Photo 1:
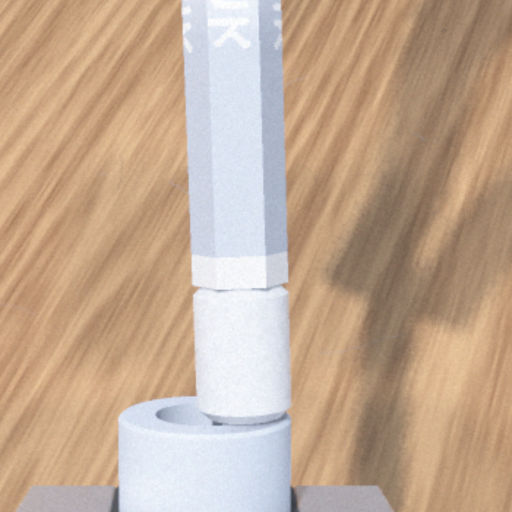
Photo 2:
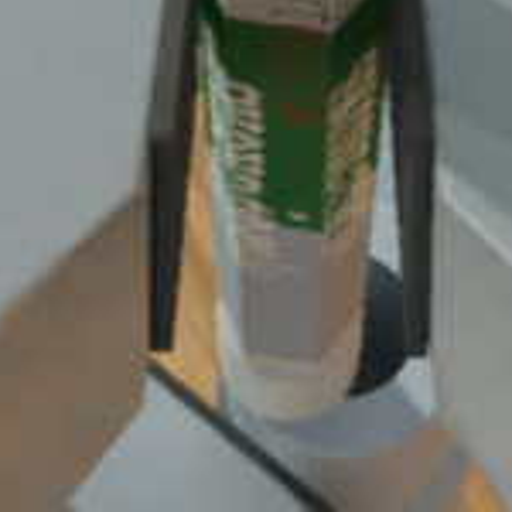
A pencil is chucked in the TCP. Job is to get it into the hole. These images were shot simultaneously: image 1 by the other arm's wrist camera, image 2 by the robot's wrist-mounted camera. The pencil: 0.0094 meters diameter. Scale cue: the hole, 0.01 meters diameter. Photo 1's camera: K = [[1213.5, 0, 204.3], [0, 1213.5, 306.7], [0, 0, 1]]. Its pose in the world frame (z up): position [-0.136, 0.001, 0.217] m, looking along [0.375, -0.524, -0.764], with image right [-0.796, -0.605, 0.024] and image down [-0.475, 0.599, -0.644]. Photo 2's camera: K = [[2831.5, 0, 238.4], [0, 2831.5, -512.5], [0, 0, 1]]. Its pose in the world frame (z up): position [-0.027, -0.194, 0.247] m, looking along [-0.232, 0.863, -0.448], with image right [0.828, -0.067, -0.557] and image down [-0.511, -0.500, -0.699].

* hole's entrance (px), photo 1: (204, 414)
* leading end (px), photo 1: (244, 415)
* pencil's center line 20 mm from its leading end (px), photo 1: (238, 213)
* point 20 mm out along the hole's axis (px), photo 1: (204, 215)
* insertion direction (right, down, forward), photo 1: [0.00, 0.99, 0.15]
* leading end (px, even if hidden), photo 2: (289, 353)
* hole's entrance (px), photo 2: (343, 323)
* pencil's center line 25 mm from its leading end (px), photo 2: (290, 256)
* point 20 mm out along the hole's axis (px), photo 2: (341, 252)
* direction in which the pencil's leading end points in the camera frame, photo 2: [0.01, 0.50, 0.87]
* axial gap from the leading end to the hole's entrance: 0.2 mm
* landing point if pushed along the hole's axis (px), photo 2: (289, 354)
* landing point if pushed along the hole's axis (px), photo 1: (244, 417)
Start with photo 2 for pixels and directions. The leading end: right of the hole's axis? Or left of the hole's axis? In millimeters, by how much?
left, 3.7 mm
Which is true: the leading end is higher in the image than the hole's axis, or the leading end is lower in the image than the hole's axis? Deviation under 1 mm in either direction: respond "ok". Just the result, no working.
lower
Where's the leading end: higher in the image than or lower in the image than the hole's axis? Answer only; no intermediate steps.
lower
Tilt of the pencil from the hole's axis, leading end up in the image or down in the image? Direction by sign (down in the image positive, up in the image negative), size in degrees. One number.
1
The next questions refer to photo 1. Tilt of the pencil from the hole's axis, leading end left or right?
right
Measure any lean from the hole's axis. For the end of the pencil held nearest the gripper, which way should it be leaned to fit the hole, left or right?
right
